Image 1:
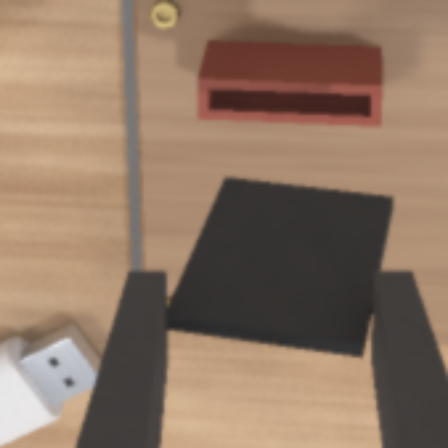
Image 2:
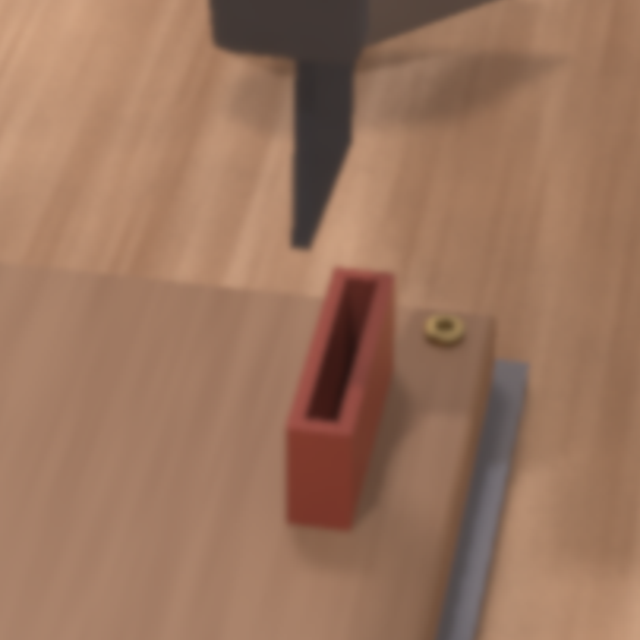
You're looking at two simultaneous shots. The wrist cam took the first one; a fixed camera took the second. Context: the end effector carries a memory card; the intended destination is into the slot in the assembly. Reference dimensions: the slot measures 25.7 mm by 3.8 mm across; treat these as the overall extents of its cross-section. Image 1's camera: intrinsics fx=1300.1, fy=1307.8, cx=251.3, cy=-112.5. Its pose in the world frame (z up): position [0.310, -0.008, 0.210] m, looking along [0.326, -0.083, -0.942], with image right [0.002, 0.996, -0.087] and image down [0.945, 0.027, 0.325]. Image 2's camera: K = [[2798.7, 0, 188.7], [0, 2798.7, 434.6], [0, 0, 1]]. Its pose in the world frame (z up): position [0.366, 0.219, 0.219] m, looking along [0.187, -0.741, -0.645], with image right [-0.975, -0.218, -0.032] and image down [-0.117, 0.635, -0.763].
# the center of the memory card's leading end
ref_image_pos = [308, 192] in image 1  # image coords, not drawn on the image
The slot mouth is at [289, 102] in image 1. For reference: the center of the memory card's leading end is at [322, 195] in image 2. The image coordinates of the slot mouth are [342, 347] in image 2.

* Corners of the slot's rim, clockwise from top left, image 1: [207, 88], [371, 95], [371, 117], [208, 110]
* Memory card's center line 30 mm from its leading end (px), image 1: [265, 326]
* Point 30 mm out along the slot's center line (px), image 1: [275, 209]
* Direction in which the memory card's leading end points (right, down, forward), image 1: [0.21, -0.32, 0.92]
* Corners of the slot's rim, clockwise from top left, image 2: [345, 276], [379, 280], [338, 423], [303, 419]
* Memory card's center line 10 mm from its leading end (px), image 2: [325, 108]
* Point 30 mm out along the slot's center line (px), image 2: [343, 119]
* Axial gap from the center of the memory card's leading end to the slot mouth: 23.1 mm
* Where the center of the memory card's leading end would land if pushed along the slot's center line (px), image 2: [322, 369]
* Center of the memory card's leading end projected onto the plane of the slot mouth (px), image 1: [315, 111]
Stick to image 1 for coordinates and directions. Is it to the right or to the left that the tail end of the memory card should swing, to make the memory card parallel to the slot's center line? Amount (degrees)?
Right, 7°
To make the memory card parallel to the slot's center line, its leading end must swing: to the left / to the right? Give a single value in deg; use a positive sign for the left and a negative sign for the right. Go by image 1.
7
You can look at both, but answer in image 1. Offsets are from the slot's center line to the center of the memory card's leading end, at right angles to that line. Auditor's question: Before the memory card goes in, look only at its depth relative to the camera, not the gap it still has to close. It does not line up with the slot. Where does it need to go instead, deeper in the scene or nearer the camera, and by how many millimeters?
Nearer the camera, 1.0 mm
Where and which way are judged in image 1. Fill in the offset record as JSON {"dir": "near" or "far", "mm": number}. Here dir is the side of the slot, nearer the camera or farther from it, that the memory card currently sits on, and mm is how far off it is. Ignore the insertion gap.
{"dir": "far", "mm": 1.0}
